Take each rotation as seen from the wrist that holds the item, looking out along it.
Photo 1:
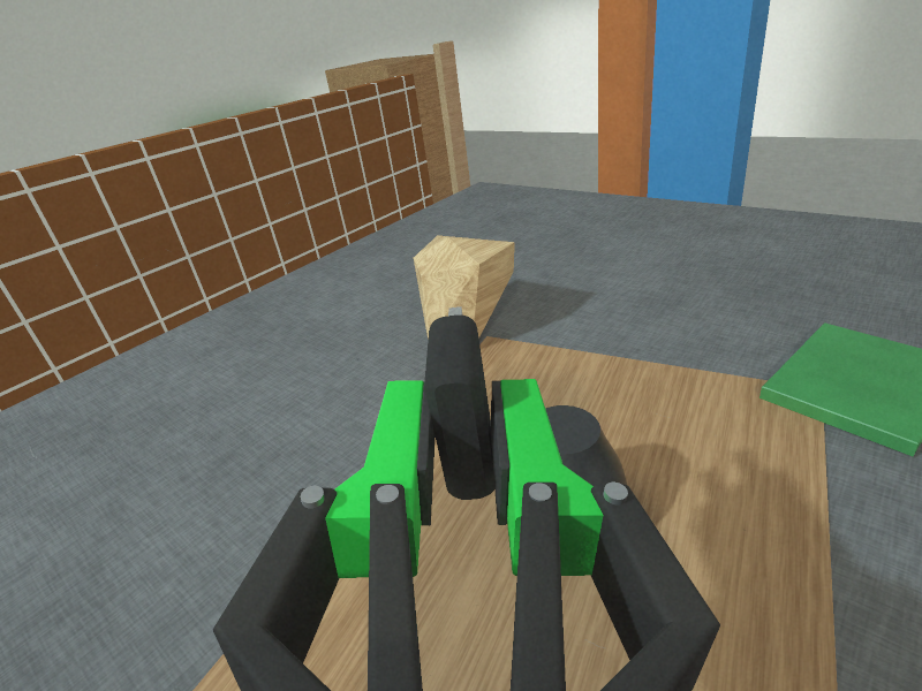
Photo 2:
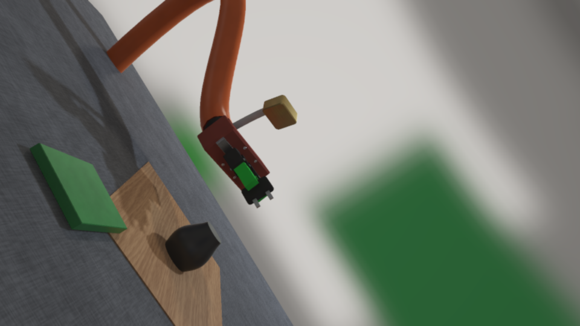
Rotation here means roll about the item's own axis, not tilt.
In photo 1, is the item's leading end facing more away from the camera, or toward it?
Away
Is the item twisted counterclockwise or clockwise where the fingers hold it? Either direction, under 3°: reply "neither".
Counterclockwise
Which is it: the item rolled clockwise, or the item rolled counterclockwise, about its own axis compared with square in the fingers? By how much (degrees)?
Counterclockwise, 7°
